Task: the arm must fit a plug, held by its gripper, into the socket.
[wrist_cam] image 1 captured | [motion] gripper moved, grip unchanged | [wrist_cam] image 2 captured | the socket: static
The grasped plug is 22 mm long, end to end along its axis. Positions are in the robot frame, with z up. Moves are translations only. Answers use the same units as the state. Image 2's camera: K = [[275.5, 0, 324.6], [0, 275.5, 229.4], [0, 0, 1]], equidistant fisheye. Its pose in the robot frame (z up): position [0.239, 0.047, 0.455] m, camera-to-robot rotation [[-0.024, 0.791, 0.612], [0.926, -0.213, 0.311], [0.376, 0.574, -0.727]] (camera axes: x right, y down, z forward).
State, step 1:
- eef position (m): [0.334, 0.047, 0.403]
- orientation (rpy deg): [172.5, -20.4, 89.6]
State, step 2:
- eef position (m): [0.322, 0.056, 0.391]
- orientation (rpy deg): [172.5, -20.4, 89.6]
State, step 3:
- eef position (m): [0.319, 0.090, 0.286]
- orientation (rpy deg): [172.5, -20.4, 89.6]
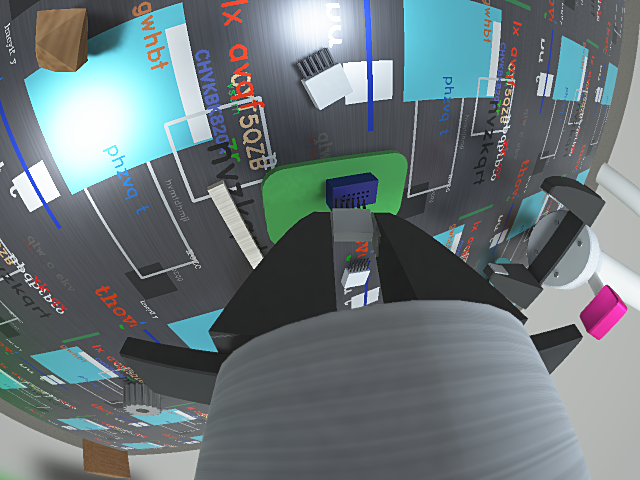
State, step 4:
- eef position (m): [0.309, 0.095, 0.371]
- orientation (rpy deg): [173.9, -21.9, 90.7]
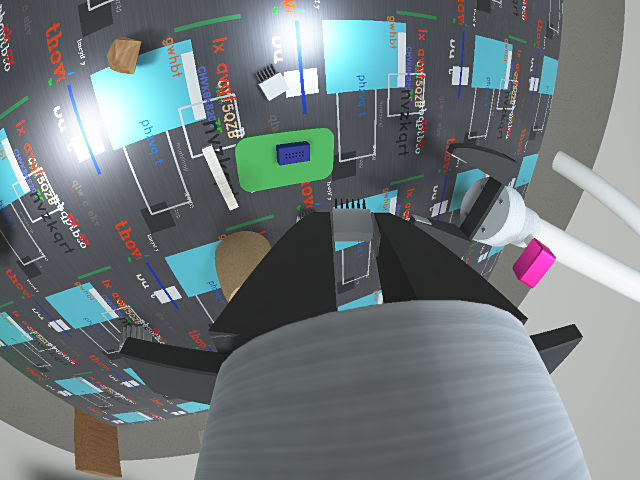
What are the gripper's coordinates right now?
[0.309, 0.095, 0.371]
